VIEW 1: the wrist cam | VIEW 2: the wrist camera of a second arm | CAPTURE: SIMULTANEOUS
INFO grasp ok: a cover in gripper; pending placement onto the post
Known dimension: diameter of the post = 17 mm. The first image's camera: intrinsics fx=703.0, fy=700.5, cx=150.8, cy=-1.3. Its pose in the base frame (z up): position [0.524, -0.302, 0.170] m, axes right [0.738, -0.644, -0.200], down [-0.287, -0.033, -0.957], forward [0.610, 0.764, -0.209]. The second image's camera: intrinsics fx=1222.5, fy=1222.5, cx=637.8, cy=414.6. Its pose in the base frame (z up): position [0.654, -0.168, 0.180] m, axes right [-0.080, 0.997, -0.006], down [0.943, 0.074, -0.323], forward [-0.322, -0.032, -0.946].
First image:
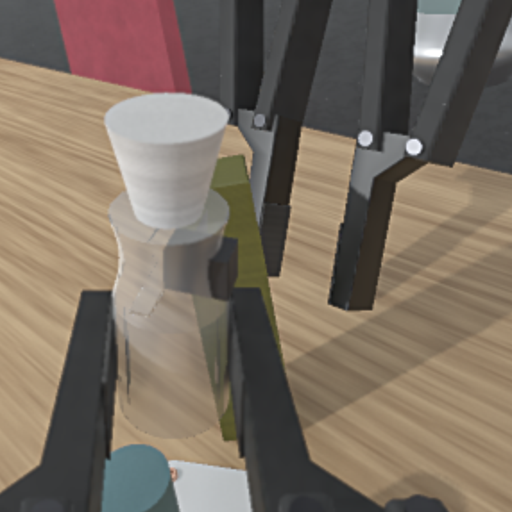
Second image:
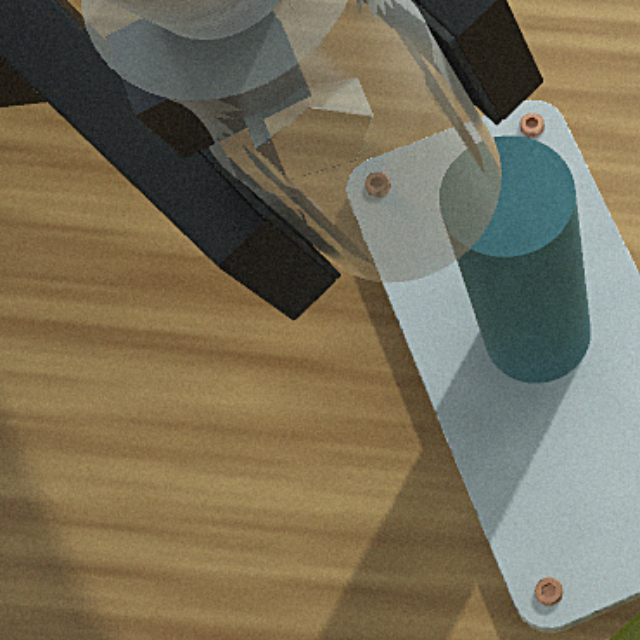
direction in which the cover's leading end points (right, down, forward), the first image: [0.03, 0.97, 0.24]
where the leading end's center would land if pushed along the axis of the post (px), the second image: [430, 261]
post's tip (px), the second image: [507, 195]
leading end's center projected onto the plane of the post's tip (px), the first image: [190, 467]
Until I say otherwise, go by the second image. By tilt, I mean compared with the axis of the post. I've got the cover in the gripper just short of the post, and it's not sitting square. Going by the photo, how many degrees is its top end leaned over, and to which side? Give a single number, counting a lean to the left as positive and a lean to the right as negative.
10°
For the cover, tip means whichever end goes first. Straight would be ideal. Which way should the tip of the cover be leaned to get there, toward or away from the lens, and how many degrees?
Toward the lens, 3°
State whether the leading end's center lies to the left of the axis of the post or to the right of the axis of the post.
left
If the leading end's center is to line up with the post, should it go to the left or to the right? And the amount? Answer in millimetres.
11.3 mm right
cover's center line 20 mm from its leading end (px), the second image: [328, 97]
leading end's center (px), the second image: [401, 185]
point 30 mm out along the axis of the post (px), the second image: [475, 48]
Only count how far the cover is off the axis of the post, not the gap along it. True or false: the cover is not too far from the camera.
True
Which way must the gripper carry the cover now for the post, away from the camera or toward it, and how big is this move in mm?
Away from the camera, 6.0 mm.
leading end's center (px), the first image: [173, 393]
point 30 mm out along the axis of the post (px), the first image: [98, 355]
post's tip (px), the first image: [129, 478]
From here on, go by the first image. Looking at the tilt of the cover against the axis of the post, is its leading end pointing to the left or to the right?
left
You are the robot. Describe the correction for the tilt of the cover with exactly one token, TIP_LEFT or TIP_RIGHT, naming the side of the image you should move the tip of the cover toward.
TIP_RIGHT
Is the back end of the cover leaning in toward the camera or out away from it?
toward
